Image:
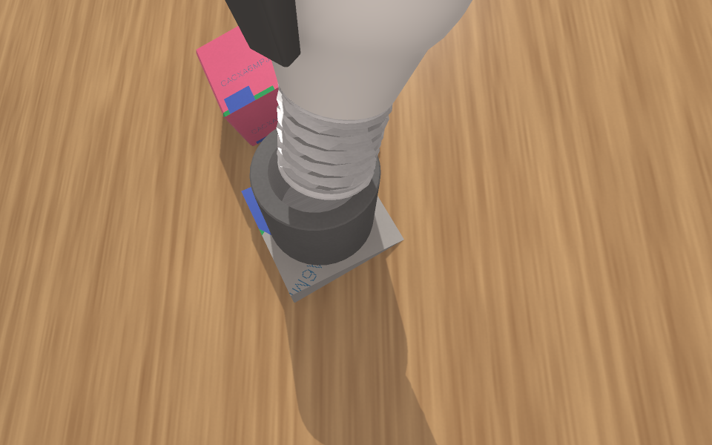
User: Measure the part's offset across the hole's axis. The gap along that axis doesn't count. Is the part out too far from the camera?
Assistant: No

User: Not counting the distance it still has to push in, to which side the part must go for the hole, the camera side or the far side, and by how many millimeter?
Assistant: To the far side, 2.8 mm.

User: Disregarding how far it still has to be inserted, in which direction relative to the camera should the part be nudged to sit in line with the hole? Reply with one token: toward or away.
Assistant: away

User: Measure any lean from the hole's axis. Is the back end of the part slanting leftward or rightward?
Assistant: It slants rightward.

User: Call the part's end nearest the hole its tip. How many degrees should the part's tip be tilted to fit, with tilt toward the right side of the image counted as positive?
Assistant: 9°

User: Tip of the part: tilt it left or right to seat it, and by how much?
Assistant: Right by 9°

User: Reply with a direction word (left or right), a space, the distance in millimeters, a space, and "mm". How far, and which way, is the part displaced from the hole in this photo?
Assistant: right 2.8 mm

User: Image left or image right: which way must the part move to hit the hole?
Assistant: Image left

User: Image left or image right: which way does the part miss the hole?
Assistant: Image right

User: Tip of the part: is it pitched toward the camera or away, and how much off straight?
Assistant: Toward, 13°

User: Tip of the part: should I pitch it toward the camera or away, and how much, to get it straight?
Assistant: Away, 13°

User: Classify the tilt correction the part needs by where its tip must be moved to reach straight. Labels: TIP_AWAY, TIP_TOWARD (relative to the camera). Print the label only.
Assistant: TIP_AWAY
